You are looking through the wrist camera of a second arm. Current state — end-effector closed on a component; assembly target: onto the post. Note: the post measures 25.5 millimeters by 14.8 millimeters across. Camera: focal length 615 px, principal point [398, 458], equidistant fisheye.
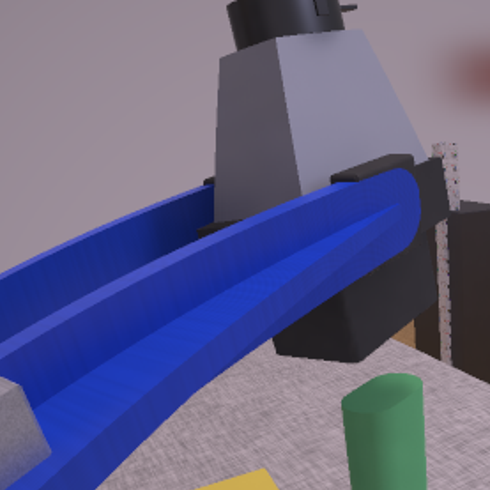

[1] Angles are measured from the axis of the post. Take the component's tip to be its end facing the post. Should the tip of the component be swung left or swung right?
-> It should be swung left.
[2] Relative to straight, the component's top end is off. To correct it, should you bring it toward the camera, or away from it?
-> away
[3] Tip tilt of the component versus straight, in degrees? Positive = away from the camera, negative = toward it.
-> +4°
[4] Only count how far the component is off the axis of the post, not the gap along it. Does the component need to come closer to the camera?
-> No.
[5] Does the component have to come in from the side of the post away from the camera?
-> No
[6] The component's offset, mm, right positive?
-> -4.3 mm
